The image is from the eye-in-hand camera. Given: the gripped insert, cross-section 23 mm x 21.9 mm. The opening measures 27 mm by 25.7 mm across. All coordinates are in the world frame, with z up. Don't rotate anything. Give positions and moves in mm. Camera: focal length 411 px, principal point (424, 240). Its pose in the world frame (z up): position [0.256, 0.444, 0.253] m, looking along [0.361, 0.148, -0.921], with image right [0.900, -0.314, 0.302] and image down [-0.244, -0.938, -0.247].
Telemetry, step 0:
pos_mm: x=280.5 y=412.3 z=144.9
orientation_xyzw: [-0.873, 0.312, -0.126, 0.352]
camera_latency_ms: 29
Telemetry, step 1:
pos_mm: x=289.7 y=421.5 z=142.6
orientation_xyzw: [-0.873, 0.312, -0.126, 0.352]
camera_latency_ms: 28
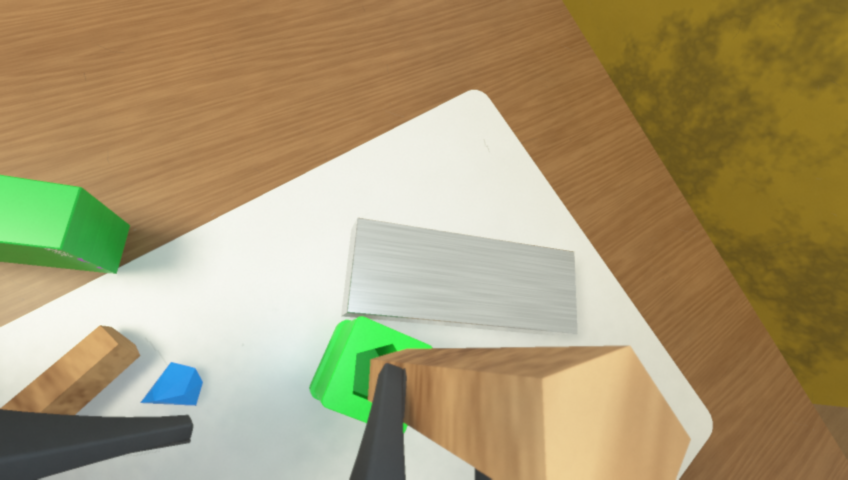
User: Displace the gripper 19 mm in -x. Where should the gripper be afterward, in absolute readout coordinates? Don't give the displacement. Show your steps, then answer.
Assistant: Now at x=289.7 y=421.5 z=142.6
Move by x=-19.0 y=0.0 z=0.0
x: 289.7 - 19.0 = 270.7
y: 421.5 + 0.0 = 421.5
z: 142.6 + 0.0 = 142.6
Answer: x=270.7 y=421.5 z=142.6
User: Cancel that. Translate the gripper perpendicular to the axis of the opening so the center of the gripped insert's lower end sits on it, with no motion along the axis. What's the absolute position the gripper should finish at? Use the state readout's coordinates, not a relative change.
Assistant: x=290.0 y=421.9 z=142.6
